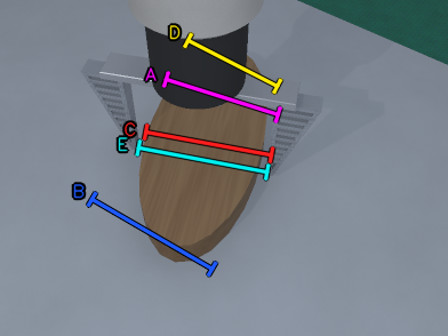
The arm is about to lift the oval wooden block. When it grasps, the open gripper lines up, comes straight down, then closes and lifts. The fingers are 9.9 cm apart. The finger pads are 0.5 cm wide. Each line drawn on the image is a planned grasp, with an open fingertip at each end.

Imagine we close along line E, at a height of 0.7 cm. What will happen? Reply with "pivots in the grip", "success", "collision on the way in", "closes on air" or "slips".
success
